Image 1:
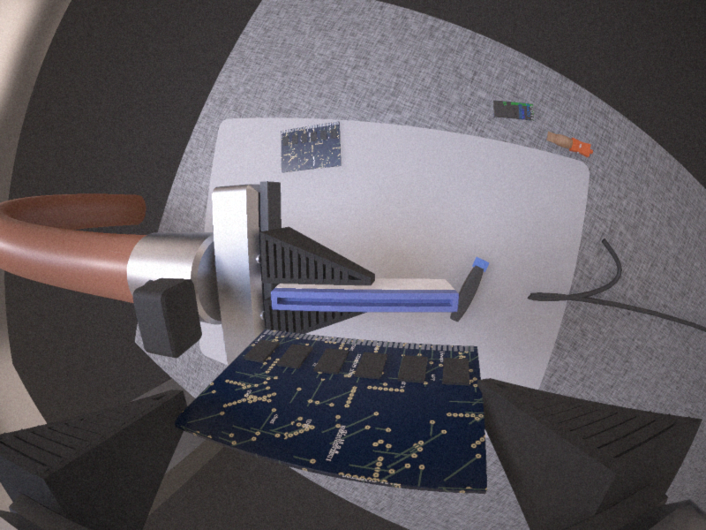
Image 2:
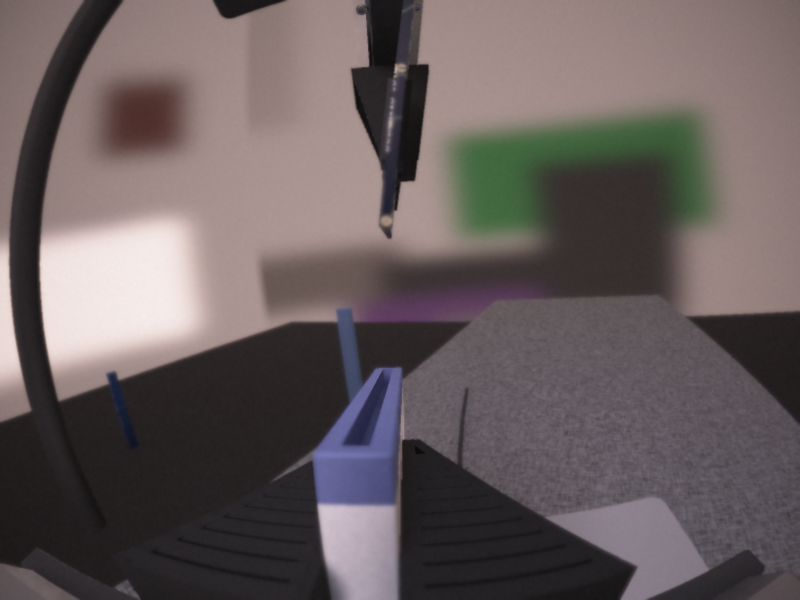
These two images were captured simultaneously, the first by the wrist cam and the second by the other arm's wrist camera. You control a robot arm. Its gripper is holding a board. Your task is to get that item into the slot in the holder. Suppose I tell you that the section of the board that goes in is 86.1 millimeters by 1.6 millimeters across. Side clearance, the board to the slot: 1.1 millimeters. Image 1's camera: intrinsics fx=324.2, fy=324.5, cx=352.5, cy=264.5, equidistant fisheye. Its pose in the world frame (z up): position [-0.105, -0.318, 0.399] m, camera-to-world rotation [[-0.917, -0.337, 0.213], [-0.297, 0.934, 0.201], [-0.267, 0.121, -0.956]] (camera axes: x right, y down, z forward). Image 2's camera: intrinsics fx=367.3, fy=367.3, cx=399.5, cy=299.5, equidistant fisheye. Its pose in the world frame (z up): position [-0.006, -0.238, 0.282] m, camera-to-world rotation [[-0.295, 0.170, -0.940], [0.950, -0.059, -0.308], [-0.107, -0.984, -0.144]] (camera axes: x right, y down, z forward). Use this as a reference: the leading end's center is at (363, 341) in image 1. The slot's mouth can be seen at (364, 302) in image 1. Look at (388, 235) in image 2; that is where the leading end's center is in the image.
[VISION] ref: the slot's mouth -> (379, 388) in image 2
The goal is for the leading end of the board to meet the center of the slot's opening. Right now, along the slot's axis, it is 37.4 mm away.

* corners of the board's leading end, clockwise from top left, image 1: (269, 329), (471, 345), (471, 349), (270, 332)
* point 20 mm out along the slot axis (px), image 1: (363, 317)
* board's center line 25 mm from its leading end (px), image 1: (344, 381)
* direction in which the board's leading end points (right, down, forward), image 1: [0.27, -0.32, 0.91]
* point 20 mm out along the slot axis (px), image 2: (376, 306)
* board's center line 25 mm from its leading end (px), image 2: (397, 138)
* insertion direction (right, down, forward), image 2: [0.04, 1.00, -0.08]
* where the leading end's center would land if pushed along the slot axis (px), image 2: (393, 388)
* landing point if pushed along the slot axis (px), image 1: (364, 309)

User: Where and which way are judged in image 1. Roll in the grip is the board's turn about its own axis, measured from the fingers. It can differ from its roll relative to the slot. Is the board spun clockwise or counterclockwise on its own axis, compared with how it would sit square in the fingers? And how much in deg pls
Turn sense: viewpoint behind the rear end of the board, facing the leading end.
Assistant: 2° counterclockwise

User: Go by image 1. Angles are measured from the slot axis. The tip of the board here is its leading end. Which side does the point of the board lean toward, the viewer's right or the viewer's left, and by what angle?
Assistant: The viewer's right, 12°

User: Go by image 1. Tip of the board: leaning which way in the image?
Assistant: Right

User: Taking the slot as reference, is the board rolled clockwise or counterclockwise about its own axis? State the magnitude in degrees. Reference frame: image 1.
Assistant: 2° counterclockwise

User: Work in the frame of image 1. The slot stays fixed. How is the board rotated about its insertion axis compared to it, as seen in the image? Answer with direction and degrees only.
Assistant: counterclockwise 2 degrees

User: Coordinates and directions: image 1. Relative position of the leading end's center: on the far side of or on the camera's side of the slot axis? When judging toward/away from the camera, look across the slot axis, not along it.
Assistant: far side

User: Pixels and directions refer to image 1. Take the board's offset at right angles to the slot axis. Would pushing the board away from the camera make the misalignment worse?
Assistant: Yes

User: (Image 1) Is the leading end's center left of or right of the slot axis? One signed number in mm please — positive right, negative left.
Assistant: 0.3

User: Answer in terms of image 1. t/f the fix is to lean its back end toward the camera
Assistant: true

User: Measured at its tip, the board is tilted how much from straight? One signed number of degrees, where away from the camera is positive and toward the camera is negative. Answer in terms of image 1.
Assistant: -8°

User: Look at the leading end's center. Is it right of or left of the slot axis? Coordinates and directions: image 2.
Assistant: right

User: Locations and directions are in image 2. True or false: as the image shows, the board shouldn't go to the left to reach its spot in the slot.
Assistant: False
